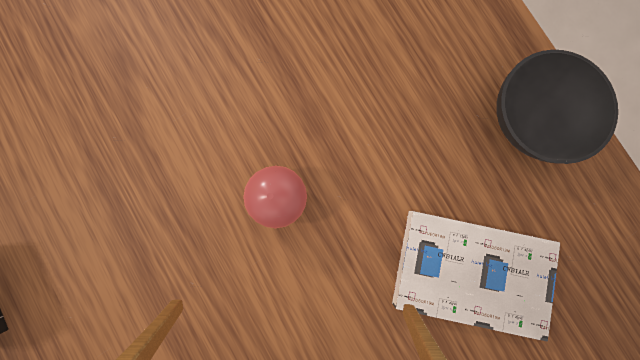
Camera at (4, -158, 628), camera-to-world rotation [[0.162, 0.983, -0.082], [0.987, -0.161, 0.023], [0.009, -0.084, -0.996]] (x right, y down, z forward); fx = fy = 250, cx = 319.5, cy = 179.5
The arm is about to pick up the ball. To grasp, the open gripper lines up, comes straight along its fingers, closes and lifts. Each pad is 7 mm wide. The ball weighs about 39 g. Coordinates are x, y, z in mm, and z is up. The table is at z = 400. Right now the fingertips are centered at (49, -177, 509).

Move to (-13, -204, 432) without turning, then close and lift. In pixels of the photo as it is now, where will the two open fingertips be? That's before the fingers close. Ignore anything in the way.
(190, 187) and (320, 190)

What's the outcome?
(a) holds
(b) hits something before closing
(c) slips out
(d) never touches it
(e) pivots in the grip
a
